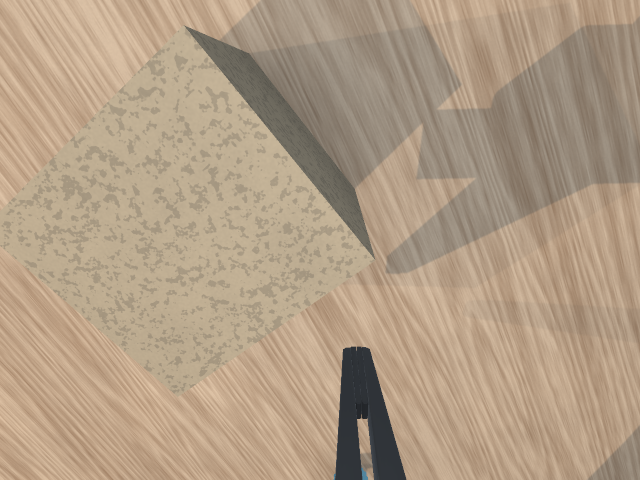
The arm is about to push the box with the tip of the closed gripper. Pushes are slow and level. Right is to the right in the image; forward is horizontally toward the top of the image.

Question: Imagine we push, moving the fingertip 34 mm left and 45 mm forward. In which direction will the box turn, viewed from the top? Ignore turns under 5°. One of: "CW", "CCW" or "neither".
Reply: neither
